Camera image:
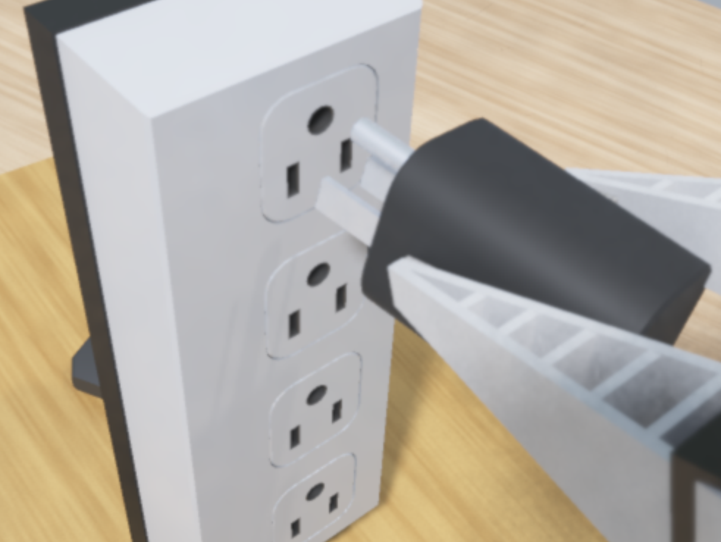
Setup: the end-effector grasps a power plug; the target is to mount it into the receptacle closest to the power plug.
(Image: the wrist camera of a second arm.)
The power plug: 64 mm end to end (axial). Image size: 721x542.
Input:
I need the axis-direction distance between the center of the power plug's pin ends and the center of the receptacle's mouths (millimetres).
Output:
12 mm

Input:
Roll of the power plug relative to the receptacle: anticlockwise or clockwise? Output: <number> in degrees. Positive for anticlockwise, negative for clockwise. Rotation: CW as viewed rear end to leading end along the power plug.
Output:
-13

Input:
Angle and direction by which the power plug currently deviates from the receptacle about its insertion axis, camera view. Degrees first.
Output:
13° clockwise

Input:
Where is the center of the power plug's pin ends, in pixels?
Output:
[349, 156]

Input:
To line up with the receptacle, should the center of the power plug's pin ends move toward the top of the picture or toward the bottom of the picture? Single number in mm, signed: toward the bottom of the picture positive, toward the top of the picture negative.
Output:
2

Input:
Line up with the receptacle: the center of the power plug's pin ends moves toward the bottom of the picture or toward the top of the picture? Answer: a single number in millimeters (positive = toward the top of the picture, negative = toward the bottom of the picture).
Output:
-2

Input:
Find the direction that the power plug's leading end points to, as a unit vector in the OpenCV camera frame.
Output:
[-0.78, -0.56, 0.27]

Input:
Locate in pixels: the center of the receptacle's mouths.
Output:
[320, 145]

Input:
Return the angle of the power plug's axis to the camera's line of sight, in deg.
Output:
64°

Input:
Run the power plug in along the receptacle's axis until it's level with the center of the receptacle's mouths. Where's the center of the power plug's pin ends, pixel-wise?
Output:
[306, 120]

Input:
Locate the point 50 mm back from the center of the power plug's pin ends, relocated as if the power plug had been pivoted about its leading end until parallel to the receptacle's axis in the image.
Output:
[553, 322]

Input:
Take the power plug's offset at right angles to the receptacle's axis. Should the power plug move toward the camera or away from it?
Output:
away

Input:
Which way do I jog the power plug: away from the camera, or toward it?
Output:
away

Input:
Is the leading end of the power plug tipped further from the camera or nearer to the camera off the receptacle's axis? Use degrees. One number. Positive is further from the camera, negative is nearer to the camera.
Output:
-10

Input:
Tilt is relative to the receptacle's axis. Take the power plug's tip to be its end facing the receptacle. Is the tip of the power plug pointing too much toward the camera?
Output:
Yes

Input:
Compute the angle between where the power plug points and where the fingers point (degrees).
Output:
25°
